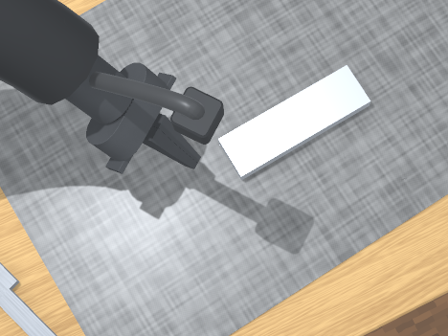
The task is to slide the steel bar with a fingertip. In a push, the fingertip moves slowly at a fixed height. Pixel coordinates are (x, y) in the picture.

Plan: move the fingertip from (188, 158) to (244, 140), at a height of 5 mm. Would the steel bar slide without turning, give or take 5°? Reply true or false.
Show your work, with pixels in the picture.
In the picture, it goes mostly right.
The center of mass is at (294, 122).
The push's line passes through the center of mass.
Pushing right, through the center of mass, slides it with almost no turn.
Answer: true
